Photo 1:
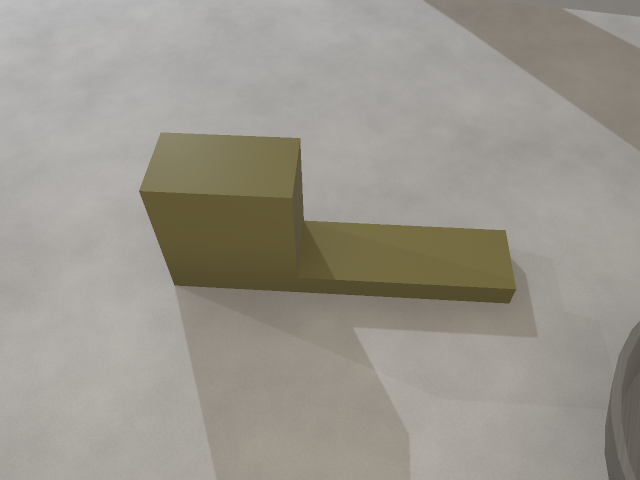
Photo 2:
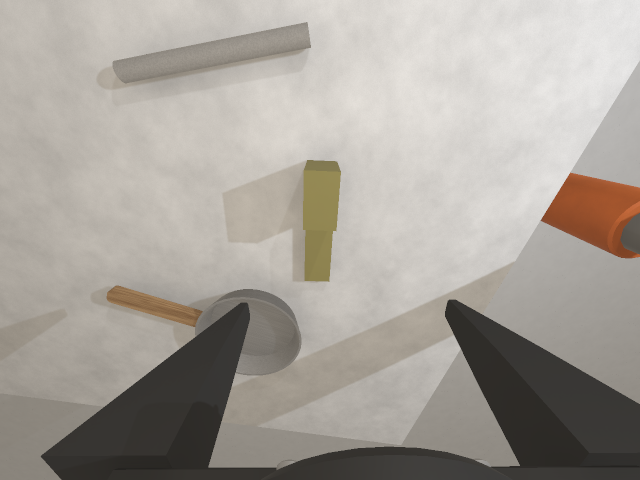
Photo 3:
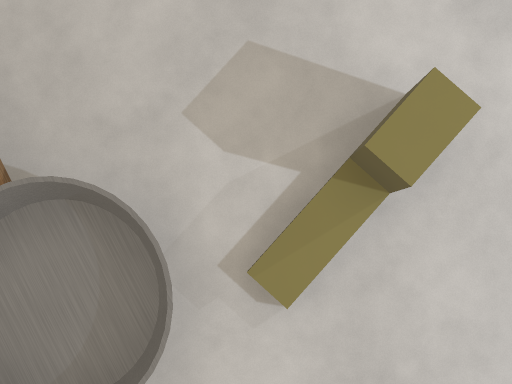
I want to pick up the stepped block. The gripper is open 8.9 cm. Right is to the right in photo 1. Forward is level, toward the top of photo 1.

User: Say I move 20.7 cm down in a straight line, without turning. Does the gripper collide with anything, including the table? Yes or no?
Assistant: No
